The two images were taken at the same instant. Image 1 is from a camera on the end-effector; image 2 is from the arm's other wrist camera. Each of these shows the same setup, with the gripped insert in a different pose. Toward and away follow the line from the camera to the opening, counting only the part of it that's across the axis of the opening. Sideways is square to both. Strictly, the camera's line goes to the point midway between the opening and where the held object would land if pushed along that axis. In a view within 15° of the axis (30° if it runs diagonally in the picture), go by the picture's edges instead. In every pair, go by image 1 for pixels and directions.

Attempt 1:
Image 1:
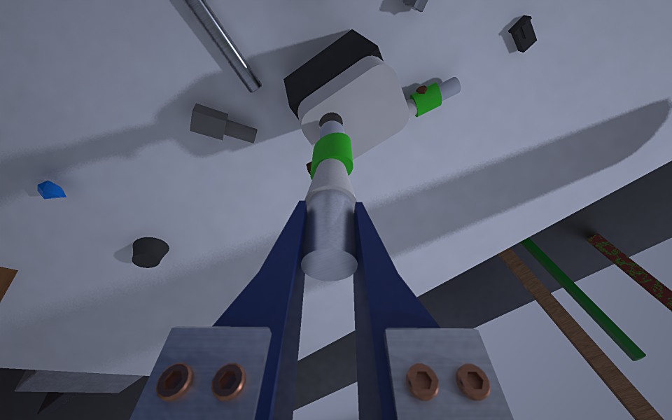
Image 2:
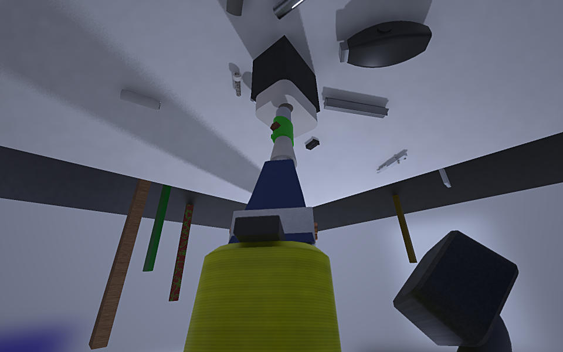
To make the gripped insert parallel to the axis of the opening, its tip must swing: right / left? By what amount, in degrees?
Left, 11.2 degrees

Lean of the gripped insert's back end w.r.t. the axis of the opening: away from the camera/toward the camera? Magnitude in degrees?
Toward, 4.7 degrees
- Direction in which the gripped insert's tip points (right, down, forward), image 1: [-0.01, -0.68, 0.73]

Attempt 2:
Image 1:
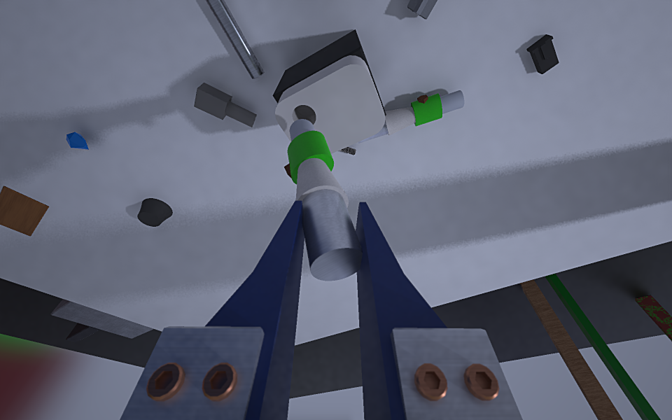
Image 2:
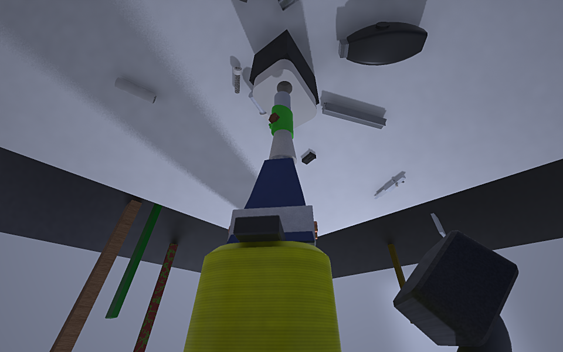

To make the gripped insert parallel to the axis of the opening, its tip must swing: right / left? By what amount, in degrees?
Right, 12.5 degrees
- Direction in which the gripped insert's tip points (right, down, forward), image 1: [-0.23, -0.68, 0.69]
